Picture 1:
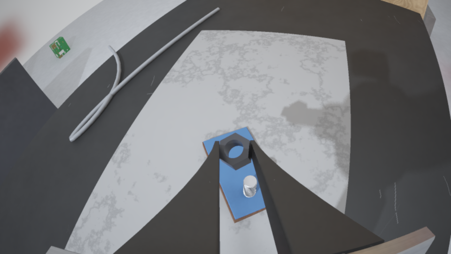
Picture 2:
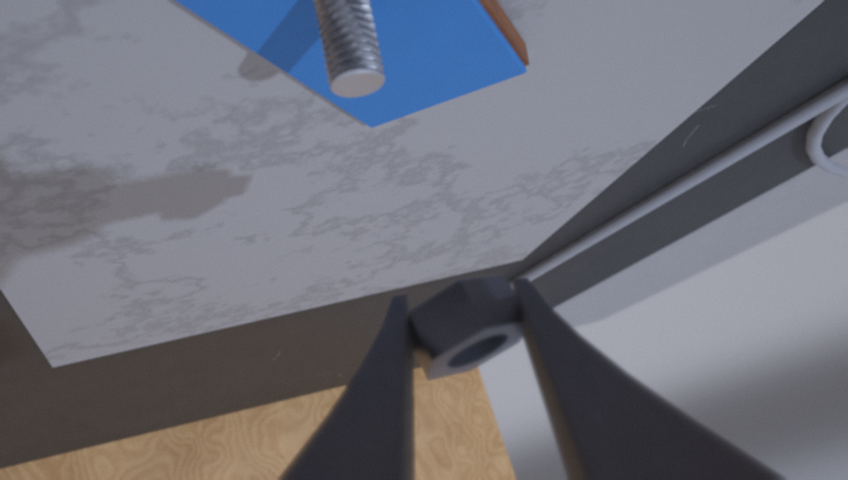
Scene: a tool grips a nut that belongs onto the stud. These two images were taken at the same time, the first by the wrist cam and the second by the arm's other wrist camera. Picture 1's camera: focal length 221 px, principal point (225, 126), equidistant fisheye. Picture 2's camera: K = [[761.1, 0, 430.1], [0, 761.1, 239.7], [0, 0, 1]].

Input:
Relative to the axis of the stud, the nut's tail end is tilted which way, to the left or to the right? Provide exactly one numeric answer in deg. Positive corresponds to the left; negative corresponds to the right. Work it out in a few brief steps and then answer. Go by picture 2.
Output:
Leading end at (454, 303)
10 mm back along its center line: (482, 360)
If it were straight, that would be at (467, 367)
The difference has a component of 15.4 px to the right
At about 6.59 px/mm, that's 15.4 / 6.59 = 2.3 mm
Its tail end leans asin(2.3 / 10) = 13° that way, so its leading end points to the left
So: -13
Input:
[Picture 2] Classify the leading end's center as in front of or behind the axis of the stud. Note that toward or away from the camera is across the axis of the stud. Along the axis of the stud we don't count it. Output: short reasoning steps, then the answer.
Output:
Picture 2: leading end at (454, 303), stud at (357, 85)
Picture 1: leading end at (237, 154), stud at (250, 181)
Let g be the gap along the axis, d the offset away from picture 2's camera, and s the offset to the right in picture 2
s ≈ 8.5 mm
In picture 2 it looks 35.3 mm out along the axis: 0.9 g + 0.44 d - 0.02 s = 35.3
In picture 1 it looks 14.0 mm out along the axis: 0.44 g + 0.89 d - 0.11 s = 14.0
Solving: g = 41.2 mm, d = -3.6 mm
So: in front
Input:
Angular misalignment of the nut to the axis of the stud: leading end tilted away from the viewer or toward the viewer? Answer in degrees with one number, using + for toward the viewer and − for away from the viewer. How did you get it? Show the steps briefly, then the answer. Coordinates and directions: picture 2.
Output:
If it were straight, the nut would be seen about 81° from end-on
It's seen about 71° from end-on
Its tail end leans 81 - 71 = 10° toward the viewer, so its leading end points away from the viewer
So: -10
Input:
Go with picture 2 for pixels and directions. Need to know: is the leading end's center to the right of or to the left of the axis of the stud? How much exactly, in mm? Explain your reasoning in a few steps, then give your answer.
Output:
Leading end at (454, 303), stud at (357, 85)
Gap along the axis ≈ 41.1 mm
Pushed straight on, it lands at (404, 67)
Its miss has a component of 49.7 px to the right
Scale that way ≈ 5.86 px/mm
Offset = 49.7 / 5.86 = 8.5 mm
So: 8.5 mm right
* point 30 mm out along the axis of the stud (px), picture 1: (251, 159)
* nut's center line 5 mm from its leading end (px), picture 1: (235, 151)
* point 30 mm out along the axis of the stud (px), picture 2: (389, 251)
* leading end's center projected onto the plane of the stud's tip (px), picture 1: (238, 185)
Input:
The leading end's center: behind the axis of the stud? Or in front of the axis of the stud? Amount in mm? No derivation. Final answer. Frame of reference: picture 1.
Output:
3.9 mm in front
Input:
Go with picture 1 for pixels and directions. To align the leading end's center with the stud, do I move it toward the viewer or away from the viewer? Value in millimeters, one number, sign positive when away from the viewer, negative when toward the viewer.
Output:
+3.9
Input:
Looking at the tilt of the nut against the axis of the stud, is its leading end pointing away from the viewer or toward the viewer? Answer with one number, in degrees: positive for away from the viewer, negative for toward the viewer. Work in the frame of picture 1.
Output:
+12
